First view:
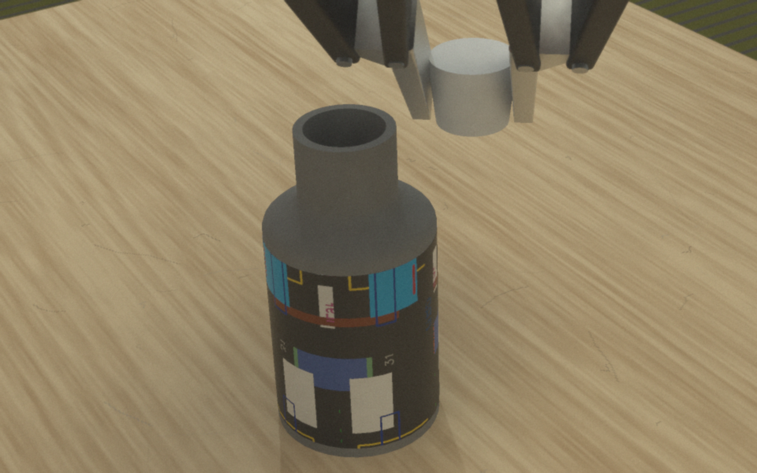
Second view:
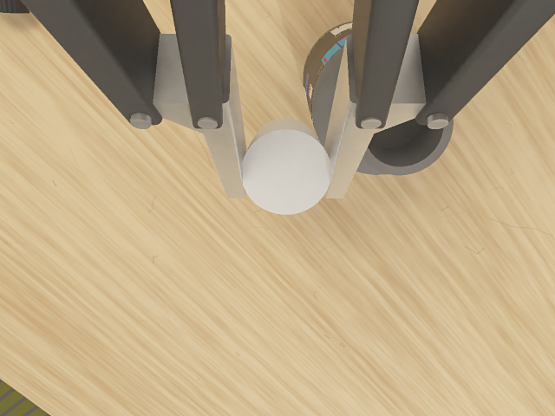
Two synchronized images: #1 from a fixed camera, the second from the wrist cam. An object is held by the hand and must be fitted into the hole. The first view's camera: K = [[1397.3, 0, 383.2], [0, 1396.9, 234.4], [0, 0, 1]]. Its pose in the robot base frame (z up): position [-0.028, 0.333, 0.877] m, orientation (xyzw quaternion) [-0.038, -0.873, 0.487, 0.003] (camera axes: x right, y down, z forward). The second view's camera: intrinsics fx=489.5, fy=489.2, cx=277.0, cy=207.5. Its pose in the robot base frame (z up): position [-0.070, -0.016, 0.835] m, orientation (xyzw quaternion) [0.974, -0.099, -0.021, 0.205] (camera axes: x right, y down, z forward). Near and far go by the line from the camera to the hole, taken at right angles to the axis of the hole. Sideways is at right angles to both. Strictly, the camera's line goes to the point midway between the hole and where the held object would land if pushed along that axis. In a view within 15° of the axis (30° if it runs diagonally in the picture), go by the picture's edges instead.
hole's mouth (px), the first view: (344, 127)
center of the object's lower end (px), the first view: (472, 119)
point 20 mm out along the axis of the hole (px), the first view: (341, 70)
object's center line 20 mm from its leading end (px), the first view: (472, 62)
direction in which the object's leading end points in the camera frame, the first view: [0.03, 0.85, 0.53]
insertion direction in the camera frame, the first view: [0.03, 0.85, 0.53]
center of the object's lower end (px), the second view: (285, 151)
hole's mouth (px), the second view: (403, 129)
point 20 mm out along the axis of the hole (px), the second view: (419, 146)
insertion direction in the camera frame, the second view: [0.00, -0.40, 0.92]
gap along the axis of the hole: 0 mm
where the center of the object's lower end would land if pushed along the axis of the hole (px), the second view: (285, 151)
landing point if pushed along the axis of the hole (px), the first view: (472, 120)
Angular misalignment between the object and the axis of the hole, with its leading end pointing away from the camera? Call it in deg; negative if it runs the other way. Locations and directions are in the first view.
0.0
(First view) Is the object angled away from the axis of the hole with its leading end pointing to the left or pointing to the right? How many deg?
0.0°
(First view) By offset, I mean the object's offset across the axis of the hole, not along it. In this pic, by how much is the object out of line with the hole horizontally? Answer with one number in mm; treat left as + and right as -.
-41 mm
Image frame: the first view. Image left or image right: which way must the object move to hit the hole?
Image left
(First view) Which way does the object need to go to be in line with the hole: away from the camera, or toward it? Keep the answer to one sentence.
It needs to go toward the camera.
